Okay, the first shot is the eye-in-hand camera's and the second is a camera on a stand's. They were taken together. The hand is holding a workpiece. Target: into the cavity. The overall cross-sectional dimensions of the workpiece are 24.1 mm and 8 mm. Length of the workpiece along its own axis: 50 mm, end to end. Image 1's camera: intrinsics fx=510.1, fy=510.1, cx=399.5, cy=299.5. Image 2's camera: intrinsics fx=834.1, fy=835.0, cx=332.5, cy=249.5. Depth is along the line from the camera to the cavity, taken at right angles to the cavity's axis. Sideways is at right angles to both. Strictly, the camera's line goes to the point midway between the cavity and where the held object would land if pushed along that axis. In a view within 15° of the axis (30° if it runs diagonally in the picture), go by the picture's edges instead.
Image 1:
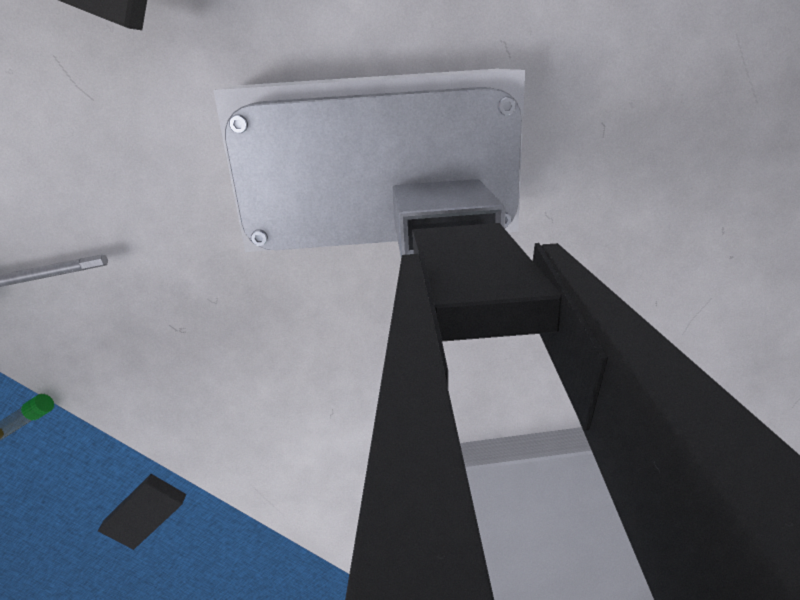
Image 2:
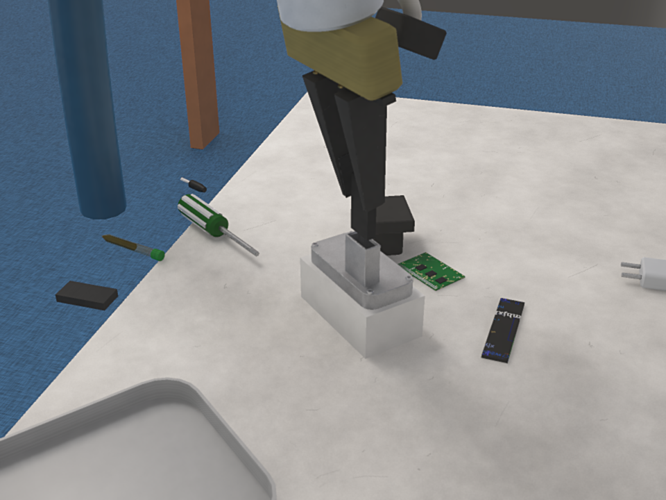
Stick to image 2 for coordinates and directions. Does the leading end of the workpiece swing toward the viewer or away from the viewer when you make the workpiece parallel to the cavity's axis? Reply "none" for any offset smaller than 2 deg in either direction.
none
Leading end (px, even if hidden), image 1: x=456, y=239
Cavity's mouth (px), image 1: x=452, y=233
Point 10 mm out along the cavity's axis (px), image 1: x=458, y=244
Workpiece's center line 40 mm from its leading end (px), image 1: x=486, y=298
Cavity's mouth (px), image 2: x=362, y=239
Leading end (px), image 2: x=362, y=233
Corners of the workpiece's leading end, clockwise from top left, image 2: x=351, y=228, x=358, y=226, x=374, y=238, x=367, y=240
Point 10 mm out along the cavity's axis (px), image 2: x=362, y=228
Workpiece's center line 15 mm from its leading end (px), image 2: x=363, y=216
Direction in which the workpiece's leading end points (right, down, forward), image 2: [0.00, 0.86, 0.51]
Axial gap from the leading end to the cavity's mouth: 5.7 mm
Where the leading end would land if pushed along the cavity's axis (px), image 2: x=362, y=239
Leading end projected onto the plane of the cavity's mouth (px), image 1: x=452, y=233
